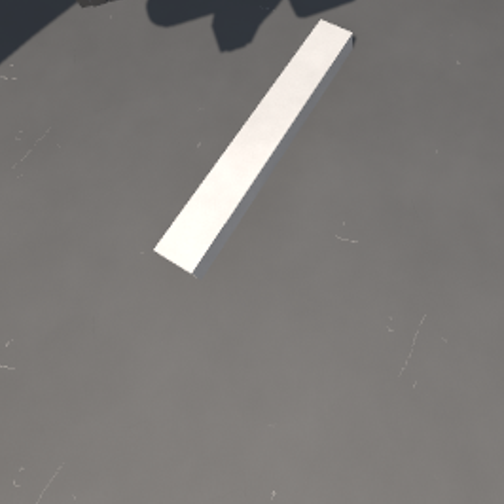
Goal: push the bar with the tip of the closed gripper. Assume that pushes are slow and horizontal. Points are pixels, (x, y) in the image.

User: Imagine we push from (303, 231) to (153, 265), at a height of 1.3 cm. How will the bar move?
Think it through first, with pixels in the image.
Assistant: In the image, it goes mostly left.
The center of mass is at (268, 134).
The push's line passes below the center of mass.
Pushing left, below the center of mass, turns it clockwise.
Answer: It slides, and turns clockwise by about 15° (seen from above).
